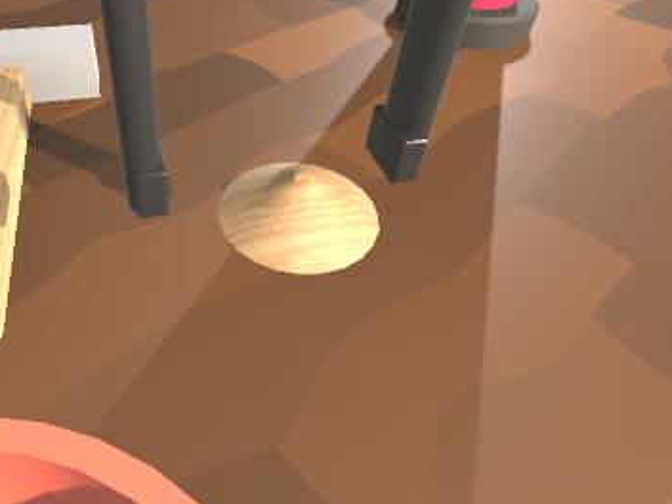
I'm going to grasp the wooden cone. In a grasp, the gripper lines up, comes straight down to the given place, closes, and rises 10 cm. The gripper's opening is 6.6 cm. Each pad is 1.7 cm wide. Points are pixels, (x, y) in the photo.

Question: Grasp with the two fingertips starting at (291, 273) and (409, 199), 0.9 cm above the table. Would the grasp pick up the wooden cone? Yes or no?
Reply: No
